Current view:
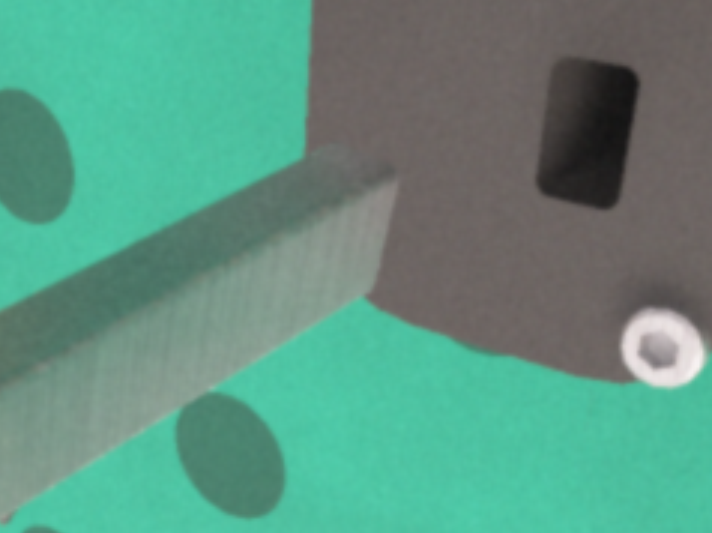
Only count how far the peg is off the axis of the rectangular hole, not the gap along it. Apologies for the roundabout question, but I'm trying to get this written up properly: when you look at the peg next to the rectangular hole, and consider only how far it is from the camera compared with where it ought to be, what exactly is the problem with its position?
It's too far from the camera
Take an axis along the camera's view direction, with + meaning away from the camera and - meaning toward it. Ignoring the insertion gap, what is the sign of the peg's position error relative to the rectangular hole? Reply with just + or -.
+
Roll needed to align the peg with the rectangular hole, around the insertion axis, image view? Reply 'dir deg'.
ccw 9.2
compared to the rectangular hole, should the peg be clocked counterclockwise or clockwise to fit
counterclockwise
